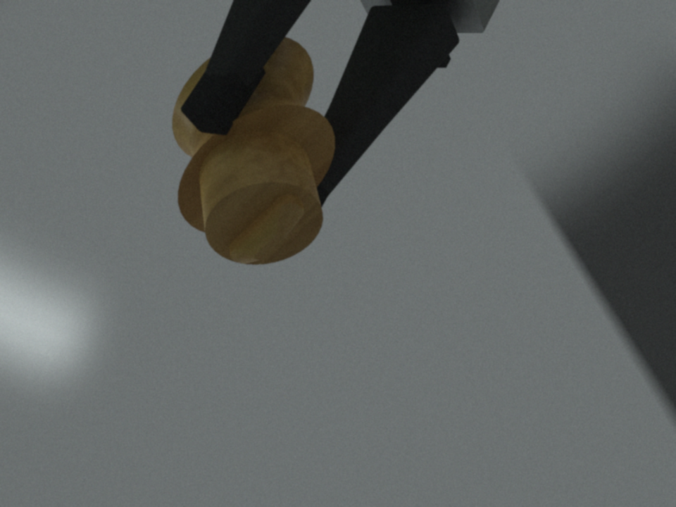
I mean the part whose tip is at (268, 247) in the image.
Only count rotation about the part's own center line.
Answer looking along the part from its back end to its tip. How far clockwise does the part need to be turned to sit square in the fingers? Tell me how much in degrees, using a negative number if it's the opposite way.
-20

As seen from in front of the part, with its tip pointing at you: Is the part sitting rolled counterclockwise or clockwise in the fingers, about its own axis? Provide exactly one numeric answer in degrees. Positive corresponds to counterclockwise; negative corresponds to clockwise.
20

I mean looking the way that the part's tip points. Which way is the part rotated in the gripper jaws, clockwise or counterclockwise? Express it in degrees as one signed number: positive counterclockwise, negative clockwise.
-20

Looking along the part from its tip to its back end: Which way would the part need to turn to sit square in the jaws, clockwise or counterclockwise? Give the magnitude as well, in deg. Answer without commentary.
Clockwise, 20°
